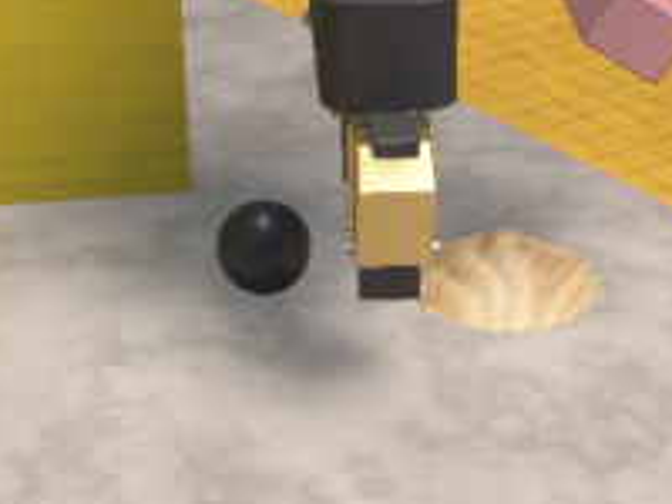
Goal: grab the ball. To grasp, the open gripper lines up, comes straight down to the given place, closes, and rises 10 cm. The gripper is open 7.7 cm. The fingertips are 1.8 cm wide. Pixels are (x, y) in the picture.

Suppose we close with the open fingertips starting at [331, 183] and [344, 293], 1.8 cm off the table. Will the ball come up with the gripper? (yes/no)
no
